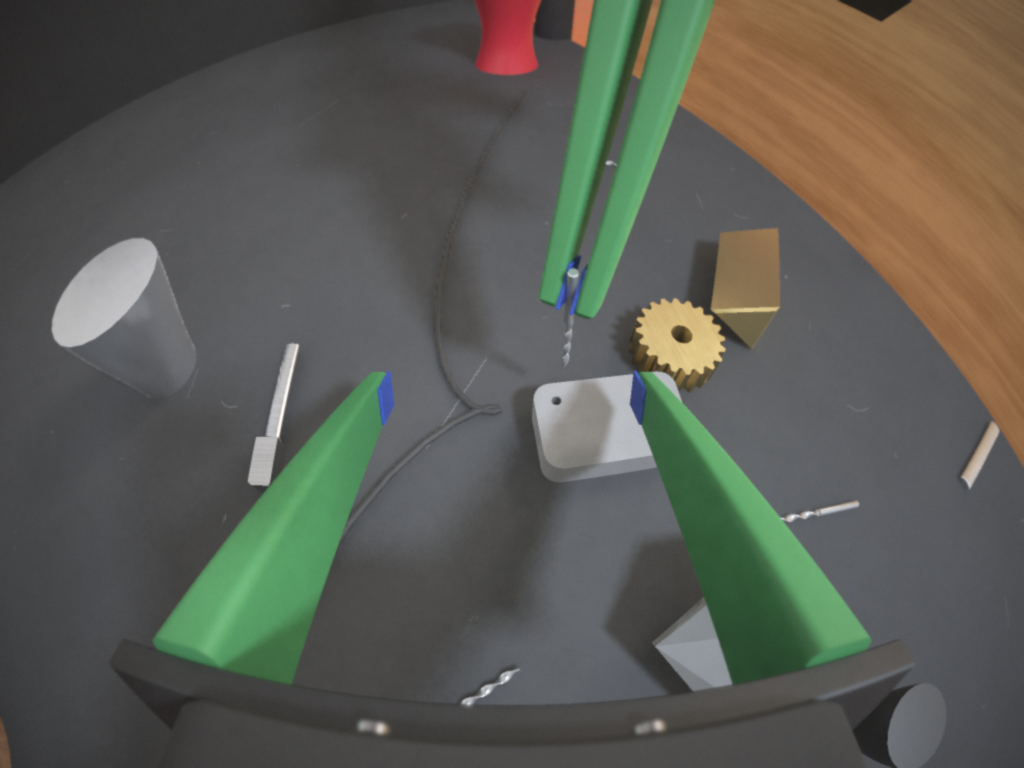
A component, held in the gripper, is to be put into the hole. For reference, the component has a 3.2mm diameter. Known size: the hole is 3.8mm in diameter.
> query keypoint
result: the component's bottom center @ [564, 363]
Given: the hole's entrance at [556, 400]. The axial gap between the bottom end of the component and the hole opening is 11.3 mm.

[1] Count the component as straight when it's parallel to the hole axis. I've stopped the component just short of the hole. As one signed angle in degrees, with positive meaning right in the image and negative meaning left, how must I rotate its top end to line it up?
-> 2°
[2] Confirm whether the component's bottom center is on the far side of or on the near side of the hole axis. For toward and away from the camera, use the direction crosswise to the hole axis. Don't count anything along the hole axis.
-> far side
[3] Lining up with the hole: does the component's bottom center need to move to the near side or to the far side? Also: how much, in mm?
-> near side, 9.3 mm
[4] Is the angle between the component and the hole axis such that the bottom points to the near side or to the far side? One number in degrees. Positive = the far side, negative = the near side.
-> 6
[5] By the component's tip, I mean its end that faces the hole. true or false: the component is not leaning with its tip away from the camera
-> false
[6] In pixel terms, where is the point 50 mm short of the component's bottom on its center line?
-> [572, 279]
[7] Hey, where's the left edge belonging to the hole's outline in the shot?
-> [551, 399]
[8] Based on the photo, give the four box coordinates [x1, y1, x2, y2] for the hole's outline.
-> [551, 396, 561, 404]
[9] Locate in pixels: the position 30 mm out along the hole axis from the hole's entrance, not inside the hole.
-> [565, 354]
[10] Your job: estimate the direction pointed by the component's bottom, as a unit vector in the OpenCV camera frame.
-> [0.05, 0.44, 0.90]
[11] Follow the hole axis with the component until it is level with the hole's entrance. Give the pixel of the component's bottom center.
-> [561, 380]
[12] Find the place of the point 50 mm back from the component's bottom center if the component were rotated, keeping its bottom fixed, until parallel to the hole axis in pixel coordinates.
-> [582, 266]
